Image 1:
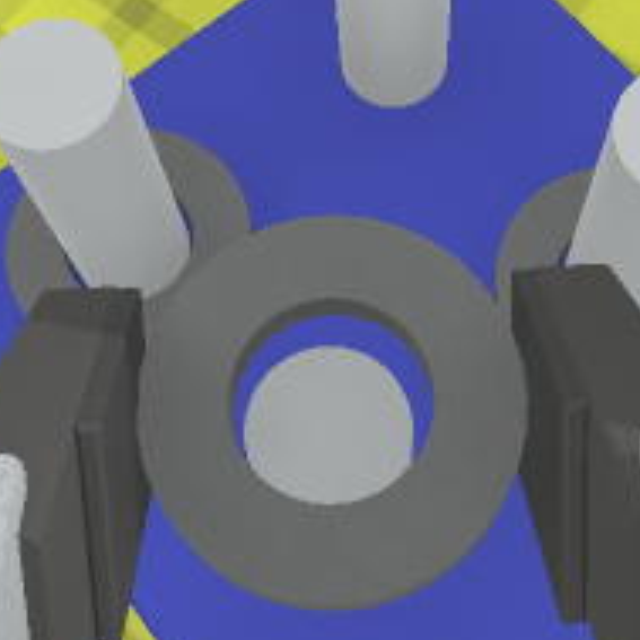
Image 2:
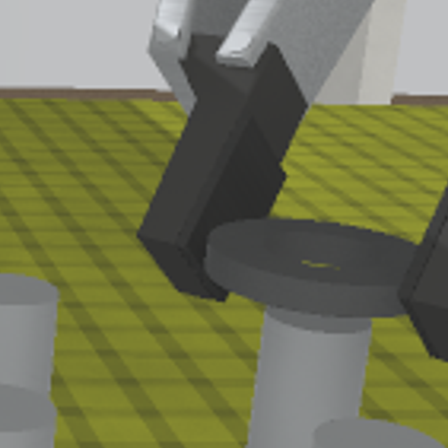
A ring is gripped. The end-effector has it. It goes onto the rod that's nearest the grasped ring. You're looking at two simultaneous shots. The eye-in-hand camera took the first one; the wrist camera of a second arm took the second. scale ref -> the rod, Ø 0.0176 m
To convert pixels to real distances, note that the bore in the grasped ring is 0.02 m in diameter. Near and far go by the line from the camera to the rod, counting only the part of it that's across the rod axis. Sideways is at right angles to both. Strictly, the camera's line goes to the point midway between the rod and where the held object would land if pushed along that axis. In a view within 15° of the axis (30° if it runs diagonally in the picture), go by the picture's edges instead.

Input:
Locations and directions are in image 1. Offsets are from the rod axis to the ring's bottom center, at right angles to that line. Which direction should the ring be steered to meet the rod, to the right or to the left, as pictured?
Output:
It should be steered to the left.
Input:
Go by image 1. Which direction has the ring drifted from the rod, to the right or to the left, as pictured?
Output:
It has drifted to the right.
